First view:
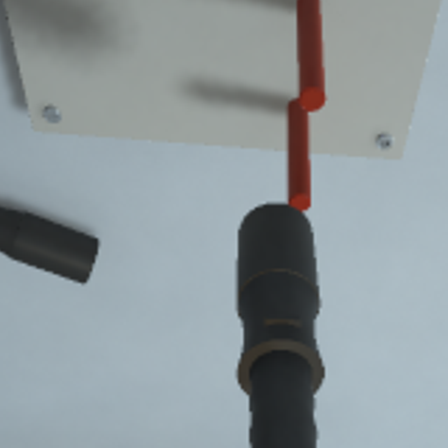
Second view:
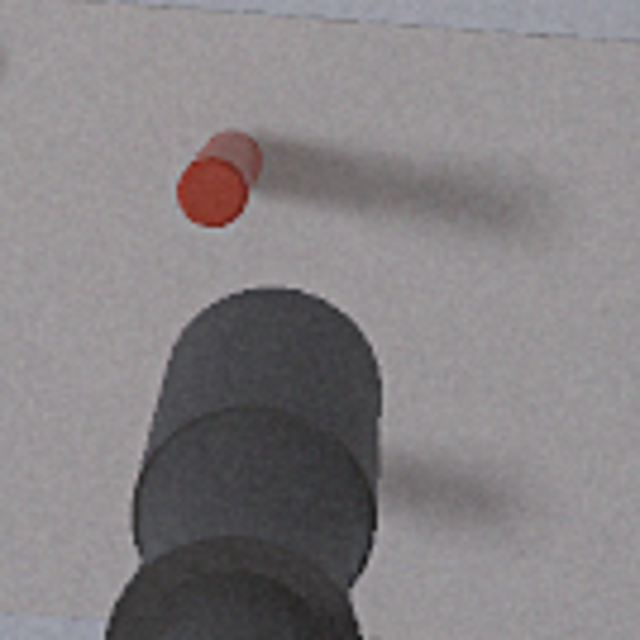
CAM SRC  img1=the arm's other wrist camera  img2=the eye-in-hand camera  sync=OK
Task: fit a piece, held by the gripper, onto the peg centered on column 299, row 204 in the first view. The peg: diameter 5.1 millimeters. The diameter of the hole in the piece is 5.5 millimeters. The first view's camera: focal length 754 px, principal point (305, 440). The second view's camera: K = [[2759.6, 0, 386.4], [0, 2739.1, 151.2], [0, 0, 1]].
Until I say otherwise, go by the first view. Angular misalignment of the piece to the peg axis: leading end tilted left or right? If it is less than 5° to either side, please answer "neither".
neither
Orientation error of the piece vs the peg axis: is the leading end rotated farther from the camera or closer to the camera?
Farther
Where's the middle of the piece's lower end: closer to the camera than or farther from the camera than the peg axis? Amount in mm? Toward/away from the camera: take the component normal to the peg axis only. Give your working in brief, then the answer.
Leading end at (275, 236), peg at (299, 204)
Gap along the axis ≈ 21.4 mm
Pushed straight on, it lands at (276, 161)
Its miss has a component of 43.3 px closer to the camera
Scale that way ≈ 4.0 px/mm
Offset = 43.3 / 4.0 = 10.8 mm
Final answer: 10.8 mm closer
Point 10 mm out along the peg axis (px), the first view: (300, 237)
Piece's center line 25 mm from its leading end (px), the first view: (278, 318)
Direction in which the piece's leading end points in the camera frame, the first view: [-0.05, -0.72, 0.69]
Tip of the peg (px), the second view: (212, 193)
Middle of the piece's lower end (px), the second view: (273, 387)
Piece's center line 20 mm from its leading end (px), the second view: (255, 510)
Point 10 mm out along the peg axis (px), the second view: (204, 205)
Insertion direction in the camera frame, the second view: [-0.01, -0.07, 1.00]
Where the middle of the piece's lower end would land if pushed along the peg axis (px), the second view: (281, 342)
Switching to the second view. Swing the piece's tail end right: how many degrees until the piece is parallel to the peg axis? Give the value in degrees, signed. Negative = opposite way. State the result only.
1
